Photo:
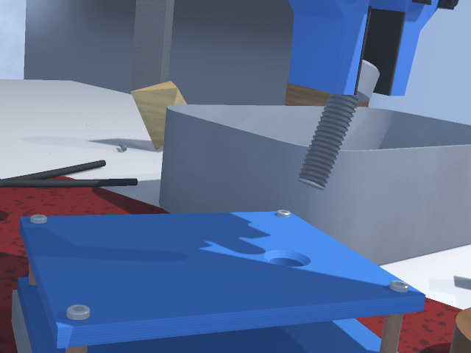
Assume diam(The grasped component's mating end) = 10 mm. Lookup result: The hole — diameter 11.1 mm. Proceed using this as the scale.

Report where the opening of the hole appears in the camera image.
(287, 258)
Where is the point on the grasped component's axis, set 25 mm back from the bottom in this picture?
(338, 111)
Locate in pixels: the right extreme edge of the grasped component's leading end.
(324, 190)
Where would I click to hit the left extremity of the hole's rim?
(270, 255)
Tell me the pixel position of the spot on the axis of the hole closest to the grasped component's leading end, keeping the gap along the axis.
(296, 184)
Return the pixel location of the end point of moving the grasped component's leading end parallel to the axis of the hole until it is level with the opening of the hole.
(300, 257)
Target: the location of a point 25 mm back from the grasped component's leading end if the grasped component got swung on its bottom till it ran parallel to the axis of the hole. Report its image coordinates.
(320, 105)
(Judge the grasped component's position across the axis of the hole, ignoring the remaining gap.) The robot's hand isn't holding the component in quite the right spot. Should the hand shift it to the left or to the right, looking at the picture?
It should shift it to the left.
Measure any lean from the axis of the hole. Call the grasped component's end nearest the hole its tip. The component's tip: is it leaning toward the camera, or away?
toward
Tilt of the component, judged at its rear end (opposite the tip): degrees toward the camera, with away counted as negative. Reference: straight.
-17°
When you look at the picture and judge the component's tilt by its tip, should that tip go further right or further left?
The tip should go further right.
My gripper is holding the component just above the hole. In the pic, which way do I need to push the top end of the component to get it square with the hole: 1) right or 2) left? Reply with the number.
2
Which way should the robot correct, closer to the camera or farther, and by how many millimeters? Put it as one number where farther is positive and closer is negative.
-1.9 mm
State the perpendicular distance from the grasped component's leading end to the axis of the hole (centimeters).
0.47 cm
